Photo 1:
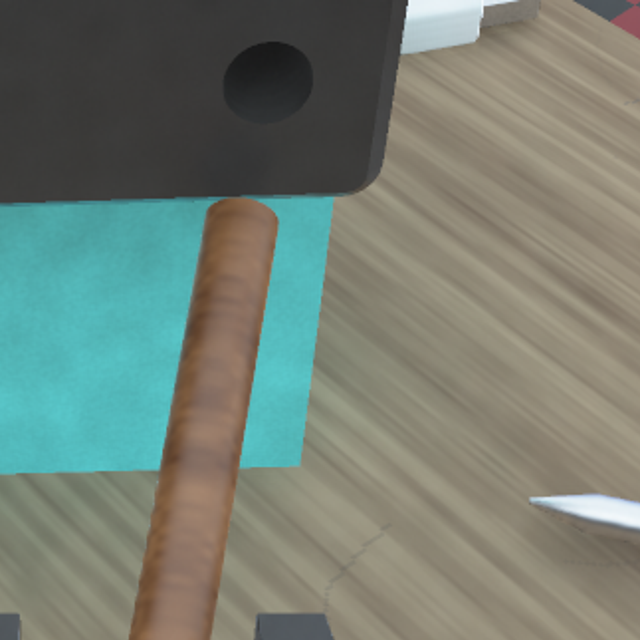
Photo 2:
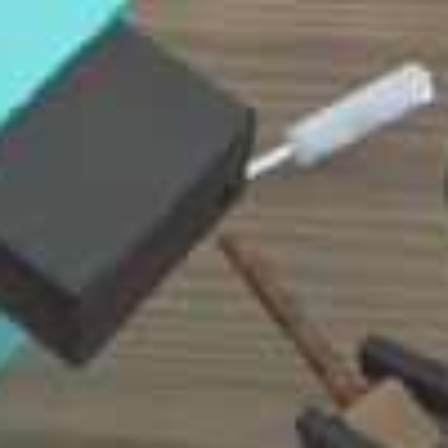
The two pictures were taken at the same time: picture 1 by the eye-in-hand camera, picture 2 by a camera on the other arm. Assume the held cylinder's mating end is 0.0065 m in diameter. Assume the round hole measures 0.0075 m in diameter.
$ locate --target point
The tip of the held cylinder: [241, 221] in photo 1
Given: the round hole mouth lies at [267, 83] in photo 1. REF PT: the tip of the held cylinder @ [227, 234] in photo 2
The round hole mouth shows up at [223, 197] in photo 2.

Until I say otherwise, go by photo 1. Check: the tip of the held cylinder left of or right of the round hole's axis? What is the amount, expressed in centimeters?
Left, 0.3 cm

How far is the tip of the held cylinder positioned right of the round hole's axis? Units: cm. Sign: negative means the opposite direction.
-0.3

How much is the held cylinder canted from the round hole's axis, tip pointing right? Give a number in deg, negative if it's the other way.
13

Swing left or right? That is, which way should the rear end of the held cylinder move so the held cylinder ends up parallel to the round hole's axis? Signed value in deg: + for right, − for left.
13

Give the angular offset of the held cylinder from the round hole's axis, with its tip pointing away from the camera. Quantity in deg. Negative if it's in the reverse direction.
-15

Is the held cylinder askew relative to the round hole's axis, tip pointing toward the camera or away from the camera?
Toward

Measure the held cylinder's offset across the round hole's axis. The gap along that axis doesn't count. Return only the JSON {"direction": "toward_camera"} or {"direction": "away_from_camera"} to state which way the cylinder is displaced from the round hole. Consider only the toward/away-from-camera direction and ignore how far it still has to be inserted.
{"direction": "away_from_camera"}

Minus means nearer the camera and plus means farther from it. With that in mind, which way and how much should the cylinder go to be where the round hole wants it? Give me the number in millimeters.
-10 mm
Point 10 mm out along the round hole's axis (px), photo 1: [277, 159]
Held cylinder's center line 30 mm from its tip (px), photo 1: [187, 534]
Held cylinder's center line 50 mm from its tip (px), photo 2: [362, 412]
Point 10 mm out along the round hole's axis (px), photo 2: [258, 222]
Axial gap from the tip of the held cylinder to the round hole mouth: 0.4 cm
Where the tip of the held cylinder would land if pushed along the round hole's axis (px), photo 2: [215, 225]
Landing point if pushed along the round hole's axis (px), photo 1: [239, 194]
